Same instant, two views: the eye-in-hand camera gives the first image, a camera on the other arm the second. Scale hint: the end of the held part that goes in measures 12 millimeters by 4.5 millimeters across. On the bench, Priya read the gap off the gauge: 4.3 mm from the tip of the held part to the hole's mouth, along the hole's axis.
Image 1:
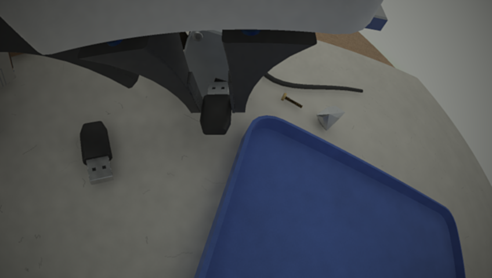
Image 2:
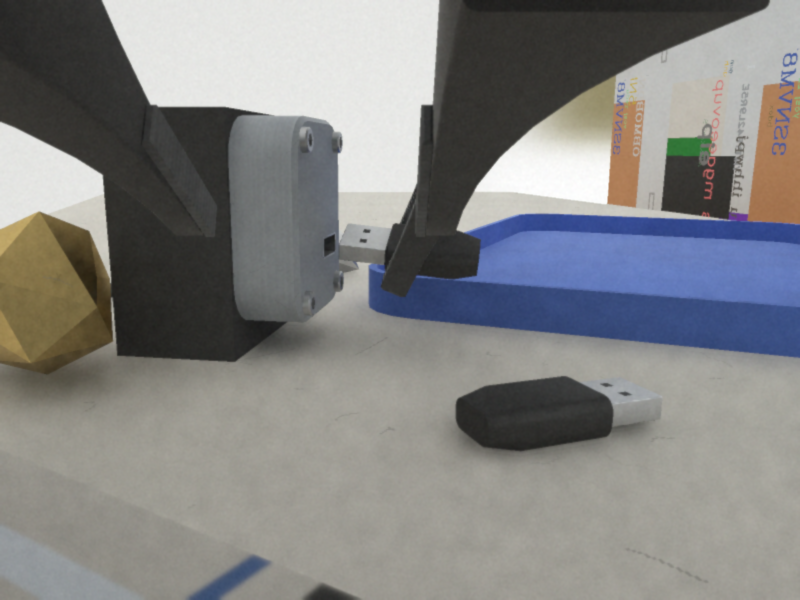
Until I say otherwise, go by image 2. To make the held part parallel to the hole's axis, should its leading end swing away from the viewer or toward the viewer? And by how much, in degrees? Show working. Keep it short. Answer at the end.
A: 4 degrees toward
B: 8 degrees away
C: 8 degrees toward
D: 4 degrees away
If it were straight, the held part would be seen about 77° from end-on
It's seen about 81° from end-on
Its back end leans 81 - 77 = 4° away from the viewer, so its leading end points toward the viewer
Answer: D
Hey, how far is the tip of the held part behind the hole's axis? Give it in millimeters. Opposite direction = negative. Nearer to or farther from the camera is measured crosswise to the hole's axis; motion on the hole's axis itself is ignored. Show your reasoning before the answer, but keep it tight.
Image 2: leading end at x=343, y=241, hole at x=329, y=245
Image 1: leading end at x=219, y=84, hole at x=223, y=83
Let g be the gap along the axis, d the offset away from image 2's camera, and s the offset downward in image 2
s ≈ -1.2 mm
In image 2 it looks 3.4 mm out along the axis: 0.97 g + 0.24 d = 3.4
In image 1 it looks -2.5 mm across the axis (right is positive): 0.95 d - 0.33 s = -2.5
Solving: g = 4.3 mm, d = -3.0 mm
Answer: -3.0
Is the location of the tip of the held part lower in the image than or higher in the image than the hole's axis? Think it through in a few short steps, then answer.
Leading end at x=343, y=241, hole at x=329, y=245
Gap along the axis ≈ 4.3 mm
Pushed straight in, it lands at x=326, y=240
Its miss has a component of 4.6 px toward the top of the picture
Scale that way ≈ 3.84 px/mm
Offset = 4.6 / 3.84 = 1.2 mm
Answer: Higher
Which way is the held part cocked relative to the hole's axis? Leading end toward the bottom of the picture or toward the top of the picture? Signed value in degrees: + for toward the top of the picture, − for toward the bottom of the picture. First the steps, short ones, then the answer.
Leading end at x=343, y=241
30 mm back along its center line: x=458, y=254
If it were straight, that would be at x=459, y=244
The difference has a component of 10.8 px toward the bottom of the picture
At about 3.96 px/mm, that's 10.8 / 3.96 = 2.7 mm
Its back end leans asin(2.7 / 30) = 5° that way, so its leading end points toward the top of the picture
Answer: 5
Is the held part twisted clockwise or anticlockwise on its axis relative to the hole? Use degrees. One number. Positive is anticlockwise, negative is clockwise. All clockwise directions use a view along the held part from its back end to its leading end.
21
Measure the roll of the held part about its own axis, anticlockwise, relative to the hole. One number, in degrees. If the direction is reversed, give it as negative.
21
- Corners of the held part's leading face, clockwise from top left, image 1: x=209, y=81, x=229, y=81, x=229, y=86, x=209, y=87
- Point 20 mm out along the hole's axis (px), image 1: x=221, y=104
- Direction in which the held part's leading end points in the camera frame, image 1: [0.00, -0.83, 0.56]
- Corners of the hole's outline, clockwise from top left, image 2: x=323, y=238, x=335, y=233, x=335, y=251, x=323, y=257
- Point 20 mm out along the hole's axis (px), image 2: x=404, y=247
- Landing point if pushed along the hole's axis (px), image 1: x=220, y=80
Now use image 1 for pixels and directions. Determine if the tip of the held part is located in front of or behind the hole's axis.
In front
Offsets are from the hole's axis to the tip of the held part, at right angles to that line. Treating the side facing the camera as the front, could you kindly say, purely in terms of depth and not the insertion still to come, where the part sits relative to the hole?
In front of it
